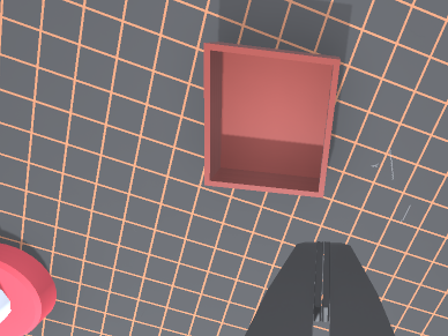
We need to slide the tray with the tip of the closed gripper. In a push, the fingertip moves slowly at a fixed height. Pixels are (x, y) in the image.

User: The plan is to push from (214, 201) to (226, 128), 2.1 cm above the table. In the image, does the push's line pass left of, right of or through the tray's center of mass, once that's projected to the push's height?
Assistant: Left of it

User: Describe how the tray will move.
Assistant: It slides, and turns clockwise by about 20° (seen from above).
